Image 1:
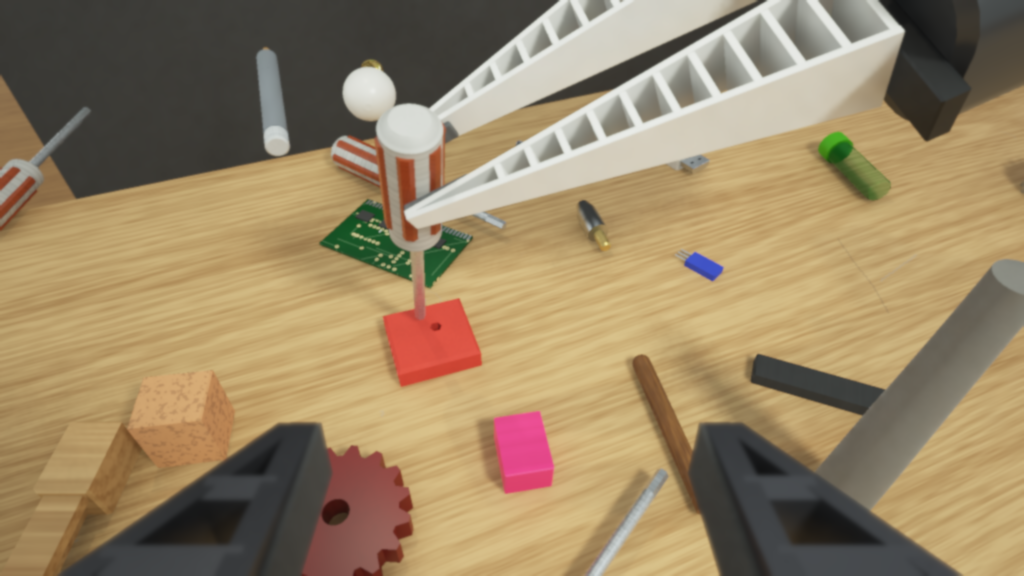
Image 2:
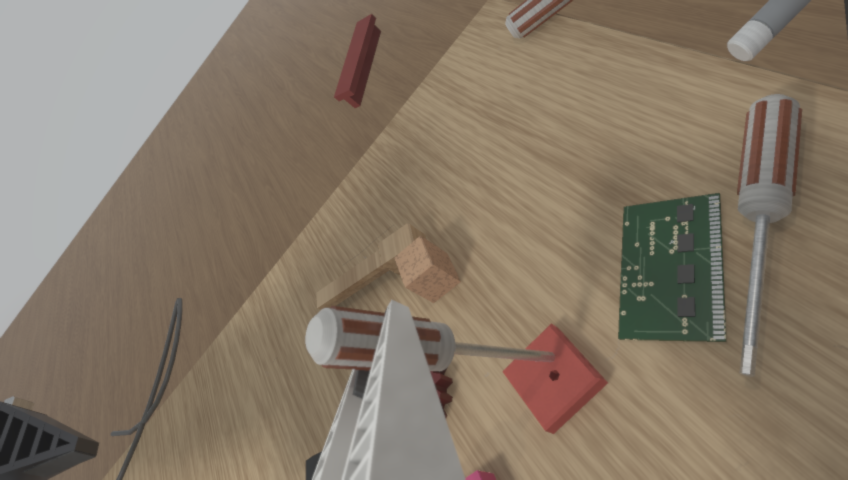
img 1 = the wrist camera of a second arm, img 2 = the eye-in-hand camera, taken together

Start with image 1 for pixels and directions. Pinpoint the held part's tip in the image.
[420, 315]
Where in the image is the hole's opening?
[435, 326]
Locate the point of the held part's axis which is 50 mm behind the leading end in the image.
[416, 251]
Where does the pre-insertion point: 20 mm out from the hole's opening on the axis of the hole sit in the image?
[432, 292]
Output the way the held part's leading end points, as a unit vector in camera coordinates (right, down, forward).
[-0.10, 0.48, 0.87]
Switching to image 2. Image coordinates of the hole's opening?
[554, 375]
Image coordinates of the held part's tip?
[551, 357]
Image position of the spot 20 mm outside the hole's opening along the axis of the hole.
[532, 363]
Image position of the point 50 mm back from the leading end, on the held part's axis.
[466, 349]
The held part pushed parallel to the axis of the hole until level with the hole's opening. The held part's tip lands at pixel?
[555, 359]
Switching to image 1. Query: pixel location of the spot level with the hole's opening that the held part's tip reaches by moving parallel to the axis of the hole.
[421, 321]
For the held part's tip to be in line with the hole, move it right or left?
Right
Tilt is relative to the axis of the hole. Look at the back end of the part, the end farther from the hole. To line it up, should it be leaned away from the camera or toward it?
Away
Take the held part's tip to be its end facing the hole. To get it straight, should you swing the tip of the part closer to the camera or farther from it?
closer
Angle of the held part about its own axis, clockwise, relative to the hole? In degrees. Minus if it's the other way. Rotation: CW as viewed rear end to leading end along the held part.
1
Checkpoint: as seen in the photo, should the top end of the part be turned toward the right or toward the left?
left
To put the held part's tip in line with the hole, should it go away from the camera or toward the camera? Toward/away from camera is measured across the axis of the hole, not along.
Toward
